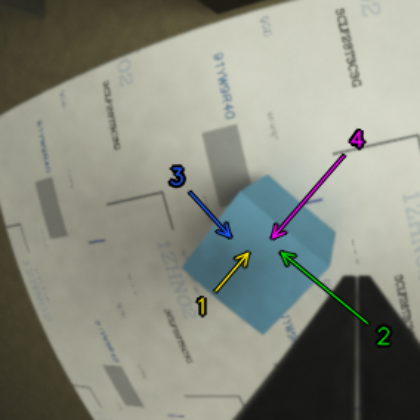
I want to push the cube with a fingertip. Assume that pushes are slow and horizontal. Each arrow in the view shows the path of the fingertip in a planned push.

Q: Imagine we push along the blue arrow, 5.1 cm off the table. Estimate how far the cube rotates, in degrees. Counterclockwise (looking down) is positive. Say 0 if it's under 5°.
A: 0
